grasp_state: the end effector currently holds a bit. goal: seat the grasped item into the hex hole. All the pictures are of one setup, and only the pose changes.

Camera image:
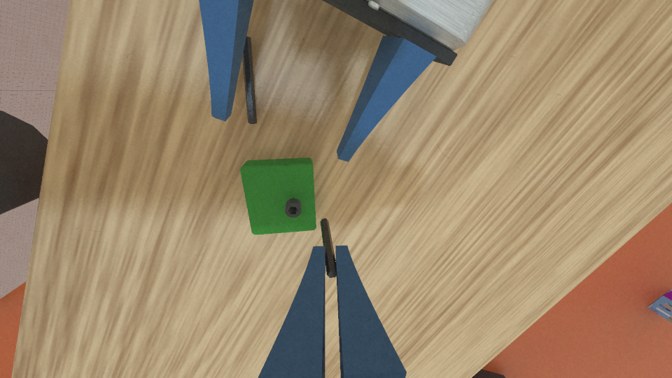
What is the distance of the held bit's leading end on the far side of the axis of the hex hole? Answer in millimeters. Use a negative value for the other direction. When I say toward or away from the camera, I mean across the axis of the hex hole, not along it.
8
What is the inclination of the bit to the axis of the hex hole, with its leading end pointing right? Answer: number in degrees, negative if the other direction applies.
0
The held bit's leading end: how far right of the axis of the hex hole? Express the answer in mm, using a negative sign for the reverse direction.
22
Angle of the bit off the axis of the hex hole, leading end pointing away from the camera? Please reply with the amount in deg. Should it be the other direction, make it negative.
-3
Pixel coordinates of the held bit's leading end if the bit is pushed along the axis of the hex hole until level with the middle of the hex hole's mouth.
(324, 219)

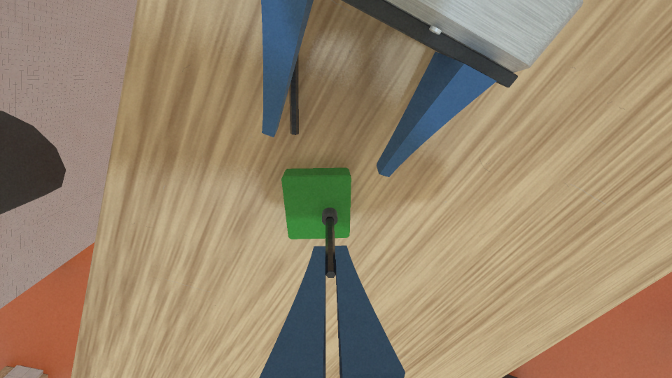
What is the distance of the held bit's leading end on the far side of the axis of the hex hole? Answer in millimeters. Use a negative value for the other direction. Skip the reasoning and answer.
0
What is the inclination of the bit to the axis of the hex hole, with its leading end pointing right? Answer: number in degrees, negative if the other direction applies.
0
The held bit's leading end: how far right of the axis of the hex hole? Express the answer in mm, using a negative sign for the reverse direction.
0
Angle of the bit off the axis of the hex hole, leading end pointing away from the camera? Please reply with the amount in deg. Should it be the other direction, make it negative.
0
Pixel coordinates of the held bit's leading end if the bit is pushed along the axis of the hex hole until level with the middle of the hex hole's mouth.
(329, 220)

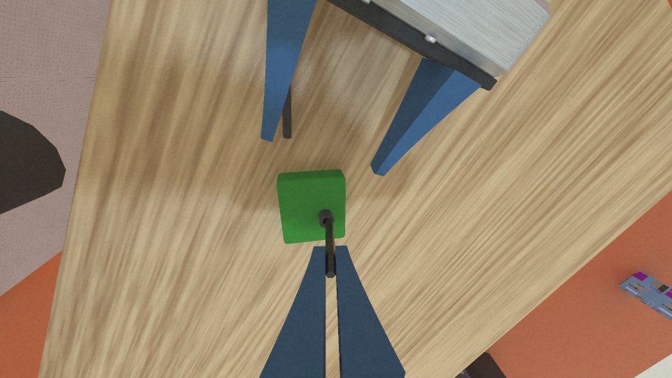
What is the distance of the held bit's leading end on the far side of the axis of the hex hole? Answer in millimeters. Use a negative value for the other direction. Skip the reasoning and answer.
-2
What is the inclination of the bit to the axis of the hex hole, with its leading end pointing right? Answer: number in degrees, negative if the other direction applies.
8
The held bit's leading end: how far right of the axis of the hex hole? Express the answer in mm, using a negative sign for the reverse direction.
2
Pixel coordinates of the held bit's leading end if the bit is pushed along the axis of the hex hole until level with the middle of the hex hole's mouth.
(329, 218)

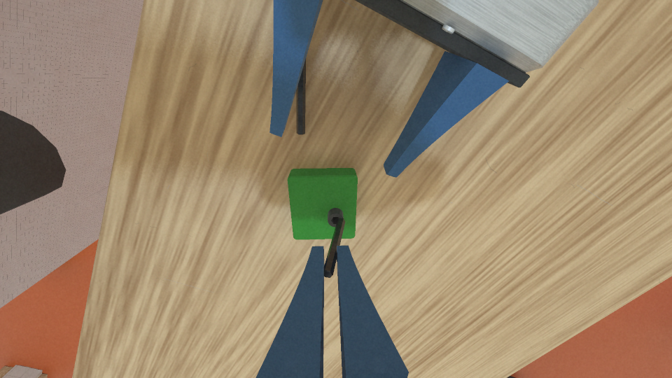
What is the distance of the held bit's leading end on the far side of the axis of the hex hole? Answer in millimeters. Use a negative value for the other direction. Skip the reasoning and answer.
0
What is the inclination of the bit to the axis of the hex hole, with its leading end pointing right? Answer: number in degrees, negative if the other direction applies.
12
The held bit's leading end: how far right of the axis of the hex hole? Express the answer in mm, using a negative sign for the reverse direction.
4
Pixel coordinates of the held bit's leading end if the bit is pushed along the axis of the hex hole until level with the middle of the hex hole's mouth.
(341, 220)

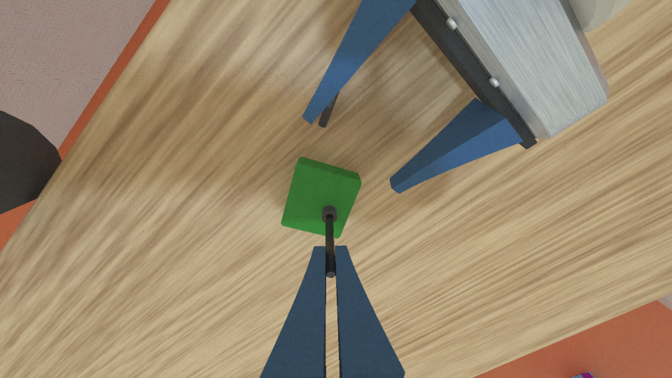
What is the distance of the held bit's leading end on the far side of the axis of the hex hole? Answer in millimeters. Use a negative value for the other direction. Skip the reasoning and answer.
0
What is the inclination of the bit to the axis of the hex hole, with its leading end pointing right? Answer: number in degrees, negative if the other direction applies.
0
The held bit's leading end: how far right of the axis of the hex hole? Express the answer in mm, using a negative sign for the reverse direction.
0
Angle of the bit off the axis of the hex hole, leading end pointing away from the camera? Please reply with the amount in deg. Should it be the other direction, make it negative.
0
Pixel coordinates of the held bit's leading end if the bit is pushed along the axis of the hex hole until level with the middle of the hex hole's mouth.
(329, 217)

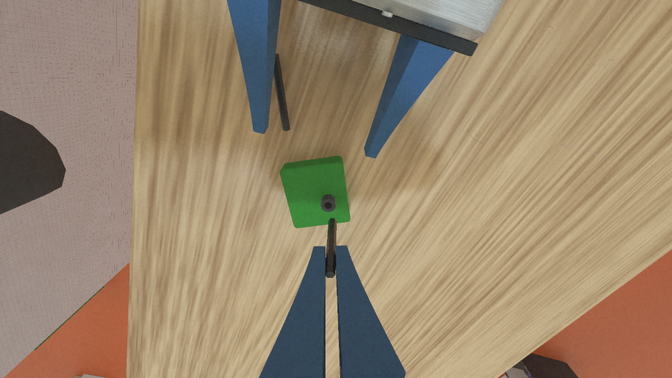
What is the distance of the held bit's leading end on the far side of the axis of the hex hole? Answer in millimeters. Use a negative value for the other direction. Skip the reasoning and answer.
3
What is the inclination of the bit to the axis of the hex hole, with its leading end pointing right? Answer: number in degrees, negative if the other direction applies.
2
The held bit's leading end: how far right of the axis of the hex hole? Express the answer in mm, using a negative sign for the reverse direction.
3
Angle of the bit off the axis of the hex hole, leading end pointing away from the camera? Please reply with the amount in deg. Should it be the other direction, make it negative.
0
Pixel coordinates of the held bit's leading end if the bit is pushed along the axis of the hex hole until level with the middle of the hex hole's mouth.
(332, 208)

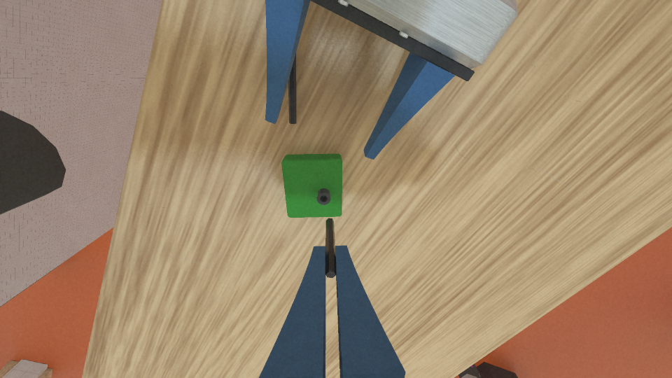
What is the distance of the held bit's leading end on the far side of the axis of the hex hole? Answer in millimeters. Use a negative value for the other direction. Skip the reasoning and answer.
2
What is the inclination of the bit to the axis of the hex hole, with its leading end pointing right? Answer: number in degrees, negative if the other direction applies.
0
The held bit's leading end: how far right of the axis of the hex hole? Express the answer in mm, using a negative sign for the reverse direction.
5
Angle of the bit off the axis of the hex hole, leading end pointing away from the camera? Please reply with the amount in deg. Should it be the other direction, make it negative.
0
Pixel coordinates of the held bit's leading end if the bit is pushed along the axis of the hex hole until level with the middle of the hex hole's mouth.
(329, 201)

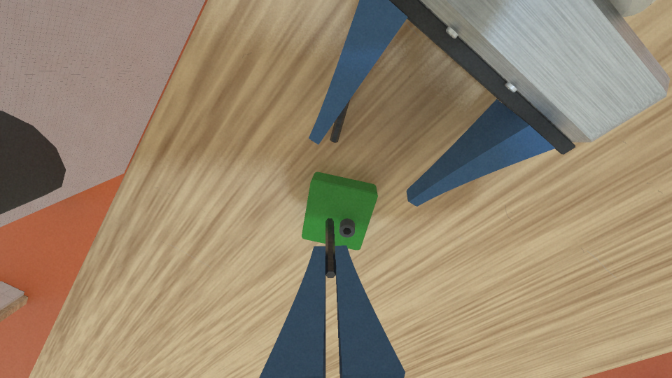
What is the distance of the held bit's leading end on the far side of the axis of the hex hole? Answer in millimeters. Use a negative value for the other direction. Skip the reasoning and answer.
-8
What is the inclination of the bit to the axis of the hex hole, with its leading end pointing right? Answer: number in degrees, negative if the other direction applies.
-6
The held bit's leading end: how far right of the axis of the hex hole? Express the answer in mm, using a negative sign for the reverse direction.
-14
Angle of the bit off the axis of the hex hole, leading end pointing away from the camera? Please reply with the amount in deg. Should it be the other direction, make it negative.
2
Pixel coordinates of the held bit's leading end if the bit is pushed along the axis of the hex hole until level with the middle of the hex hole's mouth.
(329, 220)
